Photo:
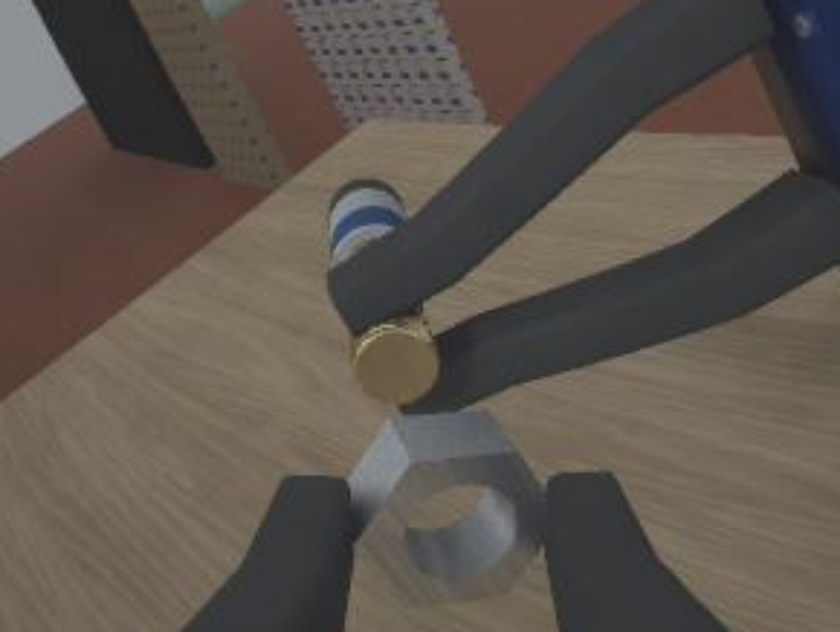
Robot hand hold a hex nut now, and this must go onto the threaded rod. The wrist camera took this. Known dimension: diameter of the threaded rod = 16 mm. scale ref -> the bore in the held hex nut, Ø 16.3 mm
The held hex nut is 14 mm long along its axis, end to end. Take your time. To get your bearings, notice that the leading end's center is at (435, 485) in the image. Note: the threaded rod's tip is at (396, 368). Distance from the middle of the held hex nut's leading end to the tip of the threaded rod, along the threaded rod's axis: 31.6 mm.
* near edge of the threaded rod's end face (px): (388, 333)
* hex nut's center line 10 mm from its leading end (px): (454, 520)
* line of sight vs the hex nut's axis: 35°
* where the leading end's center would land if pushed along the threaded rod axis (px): (413, 395)
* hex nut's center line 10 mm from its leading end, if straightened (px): (444, 521)

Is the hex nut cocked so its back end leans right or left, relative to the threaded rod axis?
right

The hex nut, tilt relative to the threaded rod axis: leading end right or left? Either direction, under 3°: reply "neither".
left

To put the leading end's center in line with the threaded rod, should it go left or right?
left

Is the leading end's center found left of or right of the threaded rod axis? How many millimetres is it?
right, 2.0 mm

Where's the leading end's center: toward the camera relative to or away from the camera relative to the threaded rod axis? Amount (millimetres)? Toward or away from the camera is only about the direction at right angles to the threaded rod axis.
away, 6.1 mm

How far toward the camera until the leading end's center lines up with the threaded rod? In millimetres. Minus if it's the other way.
6.1
